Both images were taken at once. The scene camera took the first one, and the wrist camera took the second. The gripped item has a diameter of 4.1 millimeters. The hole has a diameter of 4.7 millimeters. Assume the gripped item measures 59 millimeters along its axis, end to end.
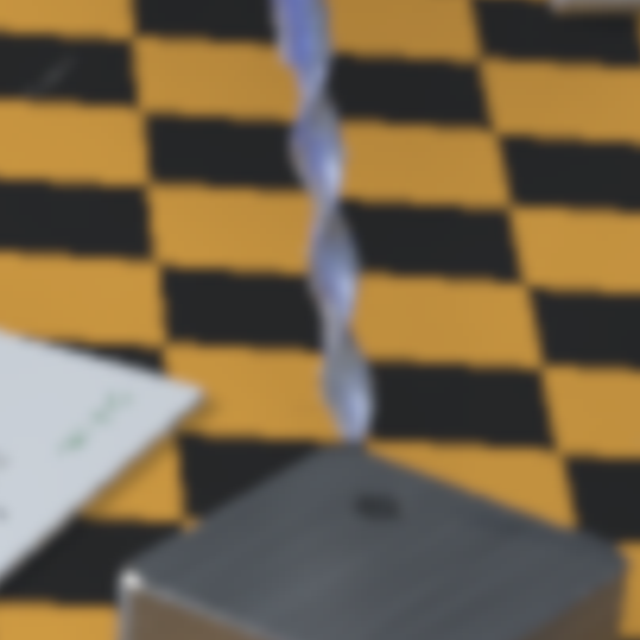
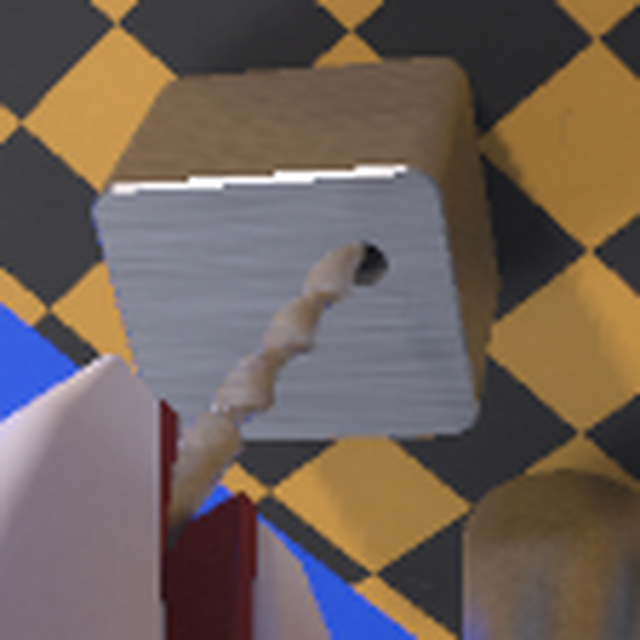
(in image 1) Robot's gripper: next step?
Tilt the gripped item's back end 11.7° right, pivoting on its leading end. Shift the gripped item 3 mm right and 2 mm towards the camera. Then slide it straight in.
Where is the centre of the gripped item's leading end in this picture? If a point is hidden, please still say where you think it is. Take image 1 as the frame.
x=350, y=432
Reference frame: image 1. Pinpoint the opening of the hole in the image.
x=380, y=507
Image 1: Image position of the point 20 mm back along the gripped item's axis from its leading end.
x=324, y=204
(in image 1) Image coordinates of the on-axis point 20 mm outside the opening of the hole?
x=405, y=283
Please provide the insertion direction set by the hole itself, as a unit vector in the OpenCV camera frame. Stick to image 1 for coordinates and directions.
[-0.12, 0.91, 0.40]
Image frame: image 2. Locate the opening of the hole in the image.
x=362, y=264
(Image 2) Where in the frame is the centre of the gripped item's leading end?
x=349, y=261
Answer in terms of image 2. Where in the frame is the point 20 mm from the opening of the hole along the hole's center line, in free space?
x=321, y=398
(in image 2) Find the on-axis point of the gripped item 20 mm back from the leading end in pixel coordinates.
x=274, y=360
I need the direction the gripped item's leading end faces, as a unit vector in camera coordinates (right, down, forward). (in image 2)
[0.31, -0.25, 0.92]
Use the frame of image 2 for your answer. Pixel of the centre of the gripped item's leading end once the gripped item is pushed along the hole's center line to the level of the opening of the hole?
x=359, y=229
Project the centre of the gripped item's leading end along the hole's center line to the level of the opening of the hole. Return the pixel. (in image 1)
x=344, y=491
